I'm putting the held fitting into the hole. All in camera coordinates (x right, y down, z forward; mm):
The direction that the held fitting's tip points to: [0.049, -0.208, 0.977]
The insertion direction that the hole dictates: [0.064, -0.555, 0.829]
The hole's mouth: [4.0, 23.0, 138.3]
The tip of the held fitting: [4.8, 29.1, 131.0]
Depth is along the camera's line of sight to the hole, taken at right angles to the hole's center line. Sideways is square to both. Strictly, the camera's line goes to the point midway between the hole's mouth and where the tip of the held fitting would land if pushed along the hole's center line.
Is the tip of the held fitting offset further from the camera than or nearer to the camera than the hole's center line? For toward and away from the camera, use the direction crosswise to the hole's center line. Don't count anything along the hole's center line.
further
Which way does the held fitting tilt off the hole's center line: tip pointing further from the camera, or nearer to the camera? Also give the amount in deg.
21.8° further
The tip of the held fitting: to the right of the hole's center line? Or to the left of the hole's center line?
right
